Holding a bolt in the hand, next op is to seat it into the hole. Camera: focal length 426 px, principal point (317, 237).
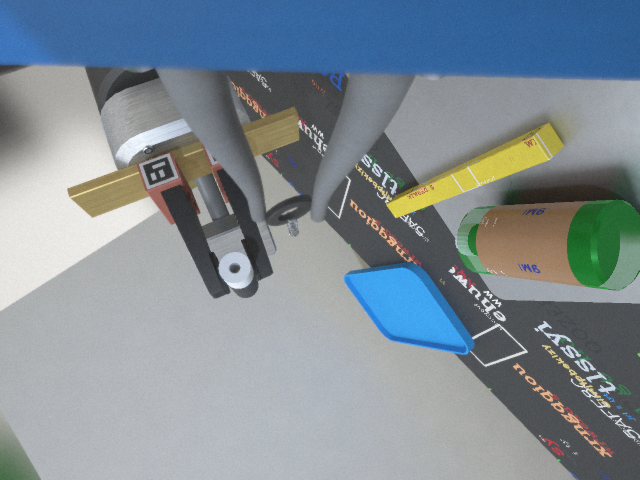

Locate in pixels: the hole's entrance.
(234, 267)

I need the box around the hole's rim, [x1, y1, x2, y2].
[229, 262, 240, 272]

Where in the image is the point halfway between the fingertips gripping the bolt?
(288, 215)

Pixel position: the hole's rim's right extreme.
(240, 267)

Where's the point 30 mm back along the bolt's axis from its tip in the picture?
(289, 207)

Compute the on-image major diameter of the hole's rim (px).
11 px

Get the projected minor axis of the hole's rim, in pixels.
10 px

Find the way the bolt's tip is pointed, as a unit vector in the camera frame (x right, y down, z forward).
[0.00, 0.26, 0.97]

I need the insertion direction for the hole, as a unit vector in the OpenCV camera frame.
[-0.07, 0.27, 0.96]

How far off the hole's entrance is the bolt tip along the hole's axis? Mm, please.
Can't tell exactly from nearly end-on: roughly 12 to 32 mm. A side view would settle it.

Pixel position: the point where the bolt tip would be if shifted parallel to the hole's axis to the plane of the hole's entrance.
(293, 243)

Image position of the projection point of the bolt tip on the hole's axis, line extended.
(229, 258)

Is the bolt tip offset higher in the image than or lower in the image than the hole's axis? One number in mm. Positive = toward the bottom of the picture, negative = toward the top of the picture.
-11

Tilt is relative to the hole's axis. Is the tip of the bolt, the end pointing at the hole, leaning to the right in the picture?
Yes

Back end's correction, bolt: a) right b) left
a

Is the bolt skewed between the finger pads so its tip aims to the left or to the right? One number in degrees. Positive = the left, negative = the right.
-4
